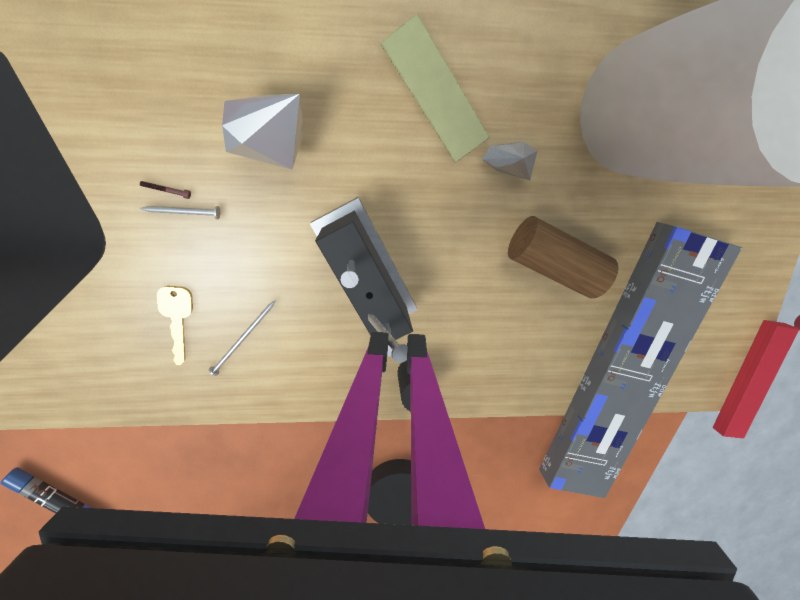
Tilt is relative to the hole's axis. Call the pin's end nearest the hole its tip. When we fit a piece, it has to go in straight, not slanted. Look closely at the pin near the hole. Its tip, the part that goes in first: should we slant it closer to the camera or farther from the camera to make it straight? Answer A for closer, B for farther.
B
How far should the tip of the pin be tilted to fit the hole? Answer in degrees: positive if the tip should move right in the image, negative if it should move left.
+17°
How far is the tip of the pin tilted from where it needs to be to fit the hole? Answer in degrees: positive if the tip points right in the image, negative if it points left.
-17°
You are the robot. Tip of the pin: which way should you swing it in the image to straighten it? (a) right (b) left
a
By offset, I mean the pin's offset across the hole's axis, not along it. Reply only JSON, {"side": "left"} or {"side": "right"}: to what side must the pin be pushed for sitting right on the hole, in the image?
{"side": "right"}
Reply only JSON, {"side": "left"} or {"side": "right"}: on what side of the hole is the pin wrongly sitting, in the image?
{"side": "left"}
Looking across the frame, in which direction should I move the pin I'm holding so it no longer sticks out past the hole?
To the right.
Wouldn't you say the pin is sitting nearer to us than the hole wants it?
No
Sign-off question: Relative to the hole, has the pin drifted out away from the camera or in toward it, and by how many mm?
Out away from the camera, 3 mm
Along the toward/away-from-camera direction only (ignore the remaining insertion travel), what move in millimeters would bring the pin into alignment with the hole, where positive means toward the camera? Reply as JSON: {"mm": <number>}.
{"mm": 3}
